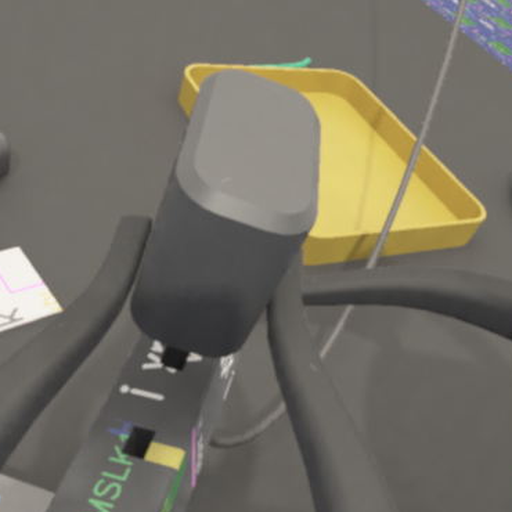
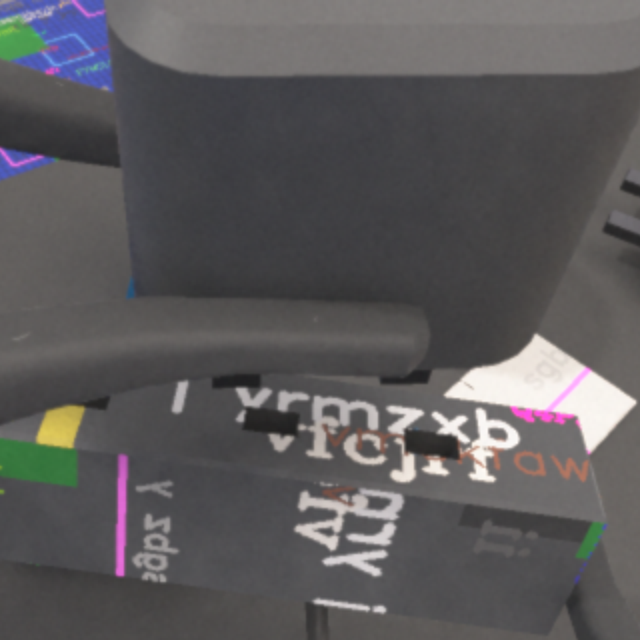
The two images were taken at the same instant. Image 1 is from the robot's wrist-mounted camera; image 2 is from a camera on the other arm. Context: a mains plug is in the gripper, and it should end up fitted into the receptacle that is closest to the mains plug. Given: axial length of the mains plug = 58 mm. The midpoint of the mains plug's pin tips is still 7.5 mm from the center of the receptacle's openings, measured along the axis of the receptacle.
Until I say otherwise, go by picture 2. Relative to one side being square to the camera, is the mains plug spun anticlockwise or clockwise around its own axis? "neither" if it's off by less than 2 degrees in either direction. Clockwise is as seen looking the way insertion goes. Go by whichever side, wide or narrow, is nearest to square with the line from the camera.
Anticlockwise

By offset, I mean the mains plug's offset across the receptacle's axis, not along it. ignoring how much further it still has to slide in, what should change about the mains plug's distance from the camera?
make it closer

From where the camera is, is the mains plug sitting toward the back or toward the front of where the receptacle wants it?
back

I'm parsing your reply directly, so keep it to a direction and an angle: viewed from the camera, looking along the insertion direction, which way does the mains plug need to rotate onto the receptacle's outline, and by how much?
clockwise 9°

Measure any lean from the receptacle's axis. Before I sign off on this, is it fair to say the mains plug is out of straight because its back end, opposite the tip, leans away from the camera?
No

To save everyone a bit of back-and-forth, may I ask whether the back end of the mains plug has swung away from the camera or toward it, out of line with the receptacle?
Toward
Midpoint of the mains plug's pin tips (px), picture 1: [177, 320]
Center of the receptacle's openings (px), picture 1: [190, 327]
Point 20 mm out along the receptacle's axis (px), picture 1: [190, 268]
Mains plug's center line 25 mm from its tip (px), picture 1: [207, 253]
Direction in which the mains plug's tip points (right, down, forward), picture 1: [-0.31, 0.64, 0.70]
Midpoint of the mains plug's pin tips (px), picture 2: [318, 376]
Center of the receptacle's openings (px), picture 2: [351, 432]
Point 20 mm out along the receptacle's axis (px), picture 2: [381, 307]
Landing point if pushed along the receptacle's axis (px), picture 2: [309, 420]
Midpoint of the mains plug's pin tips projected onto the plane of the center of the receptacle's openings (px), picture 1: [178, 342]

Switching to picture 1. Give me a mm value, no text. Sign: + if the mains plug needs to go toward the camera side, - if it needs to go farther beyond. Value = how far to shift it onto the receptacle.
-5

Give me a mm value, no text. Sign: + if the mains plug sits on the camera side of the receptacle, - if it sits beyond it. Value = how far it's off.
5
